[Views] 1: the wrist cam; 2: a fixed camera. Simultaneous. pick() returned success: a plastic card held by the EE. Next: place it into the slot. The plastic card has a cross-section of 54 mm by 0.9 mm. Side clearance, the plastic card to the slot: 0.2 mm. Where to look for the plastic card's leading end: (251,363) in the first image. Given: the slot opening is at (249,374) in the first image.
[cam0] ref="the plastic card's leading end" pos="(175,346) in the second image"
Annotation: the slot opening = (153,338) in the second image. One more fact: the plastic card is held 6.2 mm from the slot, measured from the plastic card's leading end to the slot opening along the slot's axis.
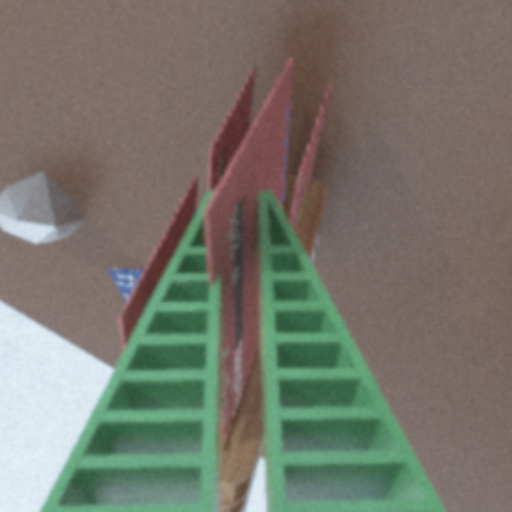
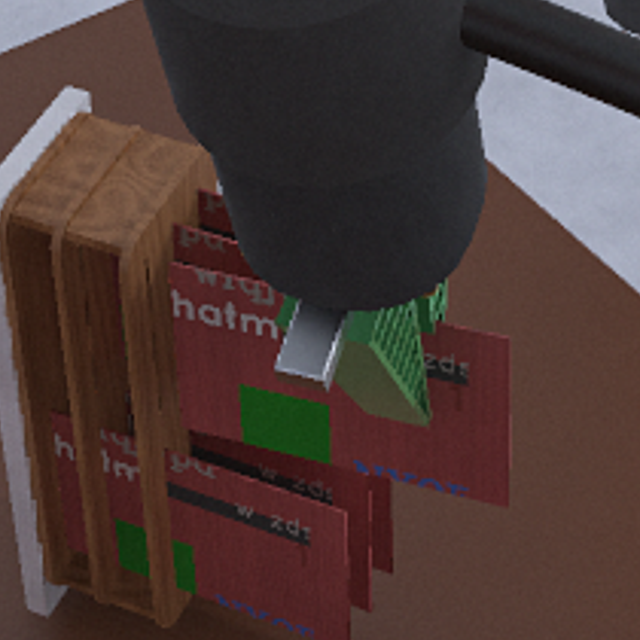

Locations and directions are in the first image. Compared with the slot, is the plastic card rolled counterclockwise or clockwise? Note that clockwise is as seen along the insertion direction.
Clockwise
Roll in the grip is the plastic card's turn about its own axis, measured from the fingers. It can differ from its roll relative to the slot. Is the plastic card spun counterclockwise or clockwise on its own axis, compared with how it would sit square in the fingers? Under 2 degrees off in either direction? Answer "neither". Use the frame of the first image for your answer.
Clockwise
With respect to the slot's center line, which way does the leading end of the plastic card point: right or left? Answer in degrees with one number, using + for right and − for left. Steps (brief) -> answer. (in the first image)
Leading end at (251,363)
50 mm back along its center line: (253,252)
If it were straight, that would be at (271,253)
The difference has a component of 18.2 px left
At about 4.07 px/mm, that's 18.2 / 4.07 = 4.5 mm
Its rear end leans asin(4.5 / 50) = 5° that way, so its leading end points right
So: 5
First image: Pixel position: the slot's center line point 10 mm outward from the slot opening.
(252,357)
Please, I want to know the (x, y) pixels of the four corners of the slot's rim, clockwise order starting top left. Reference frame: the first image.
(266,313), (270,314), (228,448), (224,446)
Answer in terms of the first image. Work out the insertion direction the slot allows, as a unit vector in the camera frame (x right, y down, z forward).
[-0.11, 0.63, 0.77]
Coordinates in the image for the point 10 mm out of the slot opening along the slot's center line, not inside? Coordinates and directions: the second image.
(189,350)
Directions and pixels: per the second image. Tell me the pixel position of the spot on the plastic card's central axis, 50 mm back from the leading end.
(365,390)
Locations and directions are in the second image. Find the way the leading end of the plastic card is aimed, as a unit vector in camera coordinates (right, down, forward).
[-0.92, -0.15, 0.37]
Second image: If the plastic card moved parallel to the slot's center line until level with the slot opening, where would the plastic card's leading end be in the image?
(153,338)
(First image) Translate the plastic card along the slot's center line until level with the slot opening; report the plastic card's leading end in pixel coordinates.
(249,374)
